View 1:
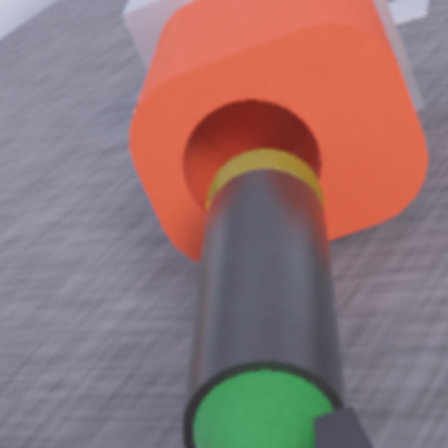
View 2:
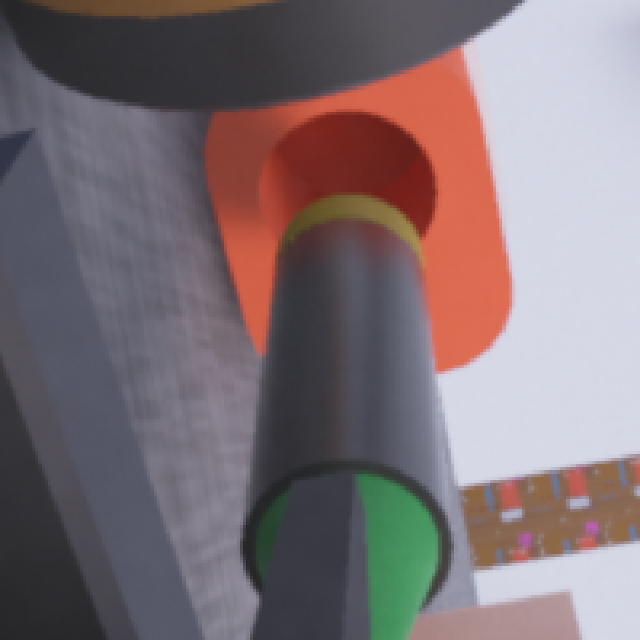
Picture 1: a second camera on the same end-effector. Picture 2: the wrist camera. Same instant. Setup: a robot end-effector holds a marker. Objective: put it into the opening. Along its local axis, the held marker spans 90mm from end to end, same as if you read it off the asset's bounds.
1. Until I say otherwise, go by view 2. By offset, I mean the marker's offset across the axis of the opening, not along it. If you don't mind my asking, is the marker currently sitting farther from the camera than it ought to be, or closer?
farther
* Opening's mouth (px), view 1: [252, 165]
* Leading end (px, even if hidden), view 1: [265, 201]
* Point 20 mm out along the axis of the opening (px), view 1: [250, 211]
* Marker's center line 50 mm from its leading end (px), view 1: [265, 365]
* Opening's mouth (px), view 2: [348, 194]
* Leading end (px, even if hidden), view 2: [349, 261]
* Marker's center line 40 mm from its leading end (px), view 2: [348, 415]
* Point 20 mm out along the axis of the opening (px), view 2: [348, 251]
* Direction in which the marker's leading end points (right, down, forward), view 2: [0.00, -0.54, 0.84]
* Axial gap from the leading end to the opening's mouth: 17.4 mm
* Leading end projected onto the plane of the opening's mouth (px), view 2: [349, 211]
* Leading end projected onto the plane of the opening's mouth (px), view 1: [265, 162]
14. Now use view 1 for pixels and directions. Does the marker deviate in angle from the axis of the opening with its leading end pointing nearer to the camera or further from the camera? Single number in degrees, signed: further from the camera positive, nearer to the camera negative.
0
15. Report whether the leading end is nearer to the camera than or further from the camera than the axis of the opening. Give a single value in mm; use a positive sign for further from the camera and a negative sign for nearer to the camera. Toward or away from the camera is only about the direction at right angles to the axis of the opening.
-0.5
